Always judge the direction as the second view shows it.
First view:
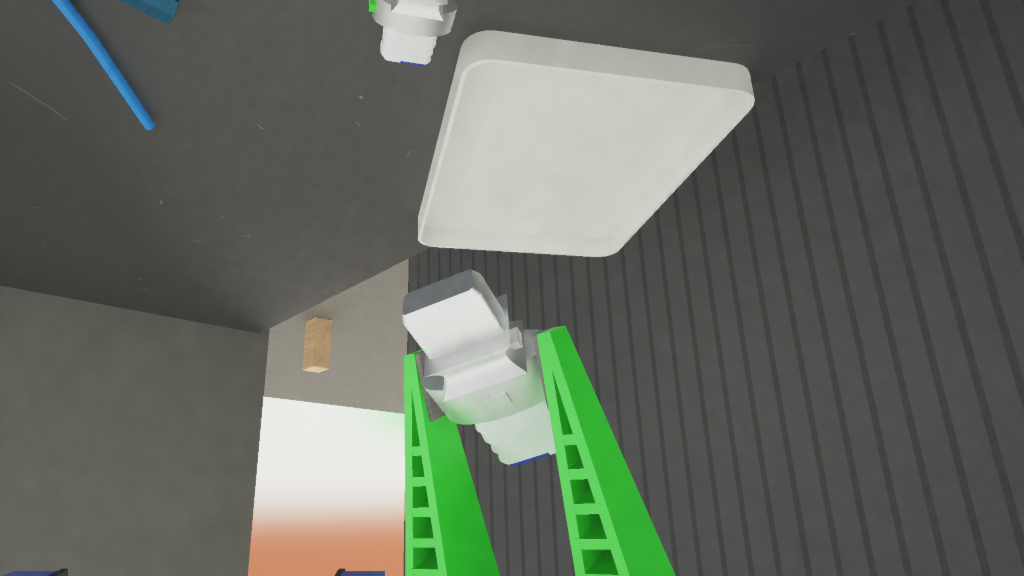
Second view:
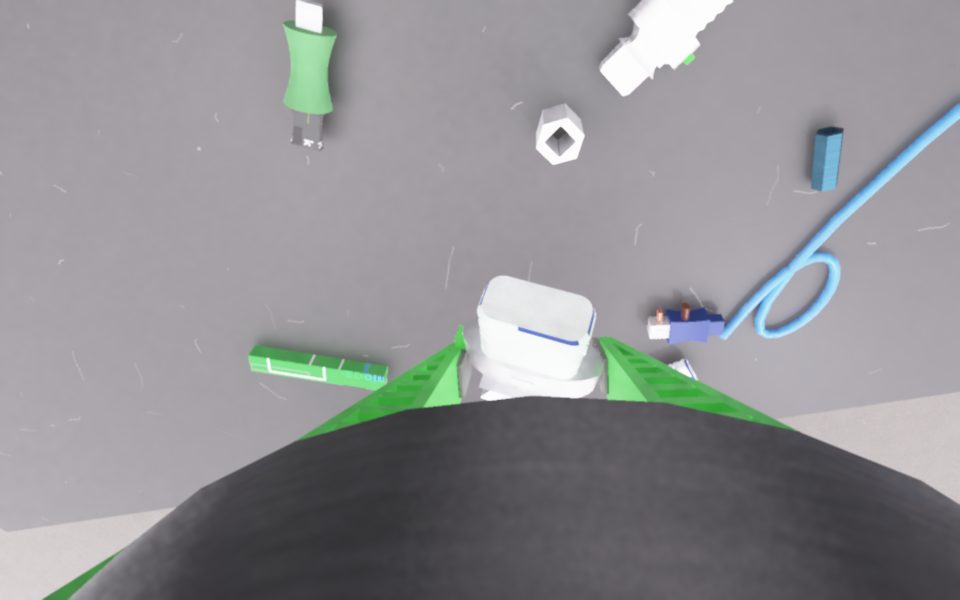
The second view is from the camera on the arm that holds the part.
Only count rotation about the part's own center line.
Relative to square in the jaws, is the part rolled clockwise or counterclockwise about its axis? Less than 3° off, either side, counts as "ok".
Clockwise
